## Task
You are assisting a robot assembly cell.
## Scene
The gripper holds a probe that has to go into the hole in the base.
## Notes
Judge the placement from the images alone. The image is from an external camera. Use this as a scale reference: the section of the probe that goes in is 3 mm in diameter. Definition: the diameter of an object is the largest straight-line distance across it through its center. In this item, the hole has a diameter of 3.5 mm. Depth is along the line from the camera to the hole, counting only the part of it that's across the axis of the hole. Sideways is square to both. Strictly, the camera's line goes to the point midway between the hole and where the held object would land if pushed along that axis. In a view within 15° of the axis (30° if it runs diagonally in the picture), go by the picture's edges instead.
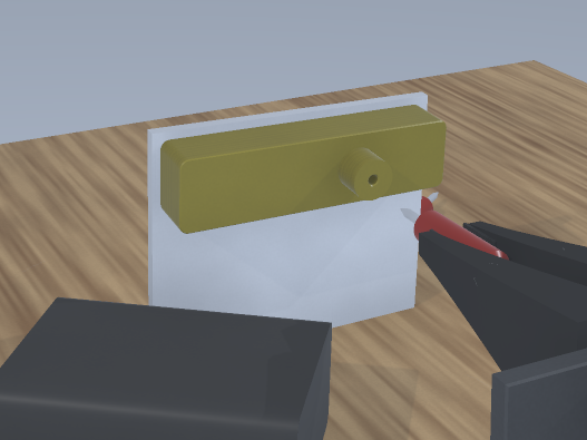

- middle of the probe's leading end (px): (401, 208)
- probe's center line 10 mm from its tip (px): (416, 218)
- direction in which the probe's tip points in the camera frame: [-0.51, -0.17, 0.85]
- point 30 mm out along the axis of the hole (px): (420, 216)
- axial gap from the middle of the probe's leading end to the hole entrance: 15.5 mm
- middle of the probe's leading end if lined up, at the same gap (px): (396, 198)
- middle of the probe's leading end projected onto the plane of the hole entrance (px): (377, 190)
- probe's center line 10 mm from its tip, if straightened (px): (416, 221)
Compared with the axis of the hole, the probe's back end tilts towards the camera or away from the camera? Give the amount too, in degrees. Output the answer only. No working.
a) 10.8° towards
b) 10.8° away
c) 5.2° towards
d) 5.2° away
c
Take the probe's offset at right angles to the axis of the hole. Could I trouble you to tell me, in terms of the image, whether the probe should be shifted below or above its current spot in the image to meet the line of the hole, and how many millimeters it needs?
Above, 1.9 mm
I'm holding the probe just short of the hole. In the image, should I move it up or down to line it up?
up
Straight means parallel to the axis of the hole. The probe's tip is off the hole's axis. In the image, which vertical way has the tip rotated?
Down
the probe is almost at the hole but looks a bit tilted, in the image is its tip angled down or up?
its tip is angled down.
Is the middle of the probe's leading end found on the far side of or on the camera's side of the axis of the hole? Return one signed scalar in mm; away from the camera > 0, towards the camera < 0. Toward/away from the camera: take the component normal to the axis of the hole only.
3.9
